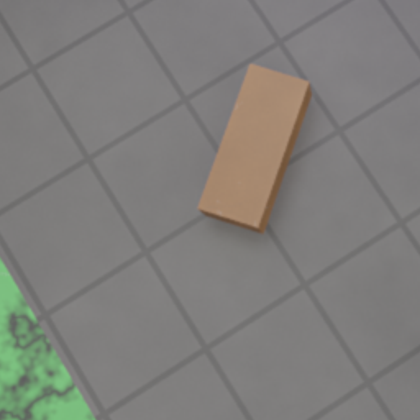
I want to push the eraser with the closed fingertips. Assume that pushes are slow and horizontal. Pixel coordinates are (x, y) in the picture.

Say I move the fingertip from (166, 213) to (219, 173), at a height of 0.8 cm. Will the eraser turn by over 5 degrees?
Yes
